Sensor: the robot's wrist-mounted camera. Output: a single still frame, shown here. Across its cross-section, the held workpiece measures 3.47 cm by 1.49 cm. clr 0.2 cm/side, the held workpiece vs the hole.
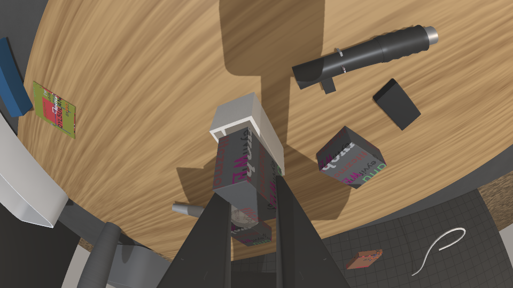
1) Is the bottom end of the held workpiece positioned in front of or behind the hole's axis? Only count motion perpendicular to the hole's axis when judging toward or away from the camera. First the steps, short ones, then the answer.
Leading end at (252, 154), hole at (249, 155)
Gap along the axis ≈ 2.3 mm
Pushed straight in, it lands at (252, 151)
Its miss has a component of 4.5 px toward the viewer
Scale that way ≈ 1.47 px/mm
Offset = 4.5 / 1.47 = 3.1 mm
Answer: in front
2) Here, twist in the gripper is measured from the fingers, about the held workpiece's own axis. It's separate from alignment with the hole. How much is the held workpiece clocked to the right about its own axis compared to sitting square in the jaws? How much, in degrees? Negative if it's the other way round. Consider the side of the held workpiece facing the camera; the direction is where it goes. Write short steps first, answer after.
Across its leading end, its midline runs from (239, 159) to (266, 149)
Square in the fingers, that would run from (237, 154) to (268, 154)
So it's rolled about 29° to the left
Answer: -29
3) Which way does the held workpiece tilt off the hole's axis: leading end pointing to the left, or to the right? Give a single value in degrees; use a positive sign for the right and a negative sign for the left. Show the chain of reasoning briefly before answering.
Leading end at (252, 154)
20 mm back along its center line: (252, 190)
If it were straight, that would be at (249, 187)
The difference has a component of 3.1 px to the right
At about 2.38 px/mm, that's 3.1 / 2.38 = 1.3 mm
Its tail end leans asin(1.3 / 20) = 4° that way, so its leading end points to the left
Answer: -4
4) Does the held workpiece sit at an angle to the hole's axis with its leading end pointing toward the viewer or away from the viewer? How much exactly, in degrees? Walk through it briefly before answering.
Leading end at (252, 154)
20 mm back along its center line: (252, 190)
If it were straight, that would be at (249, 187)
The difference has a component of 3.1 px away from the viewer
At about 1.42 px/mm, that's 3.1 / 1.42 = 2.2 mm
Its tail end leans asin(2.2 / 20) = 6° that way, so its leading end points toward the viewer
Answer: 6° toward
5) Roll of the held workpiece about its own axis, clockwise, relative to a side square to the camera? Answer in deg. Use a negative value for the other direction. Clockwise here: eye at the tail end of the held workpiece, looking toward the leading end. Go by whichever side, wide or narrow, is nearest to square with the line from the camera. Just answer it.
-29
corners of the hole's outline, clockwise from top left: (213, 133), (249, 120), (281, 174), (249, 182)
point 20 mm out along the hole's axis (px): (246, 187)
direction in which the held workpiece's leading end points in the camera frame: [0.00, -0.74, 0.67]
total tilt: 7°
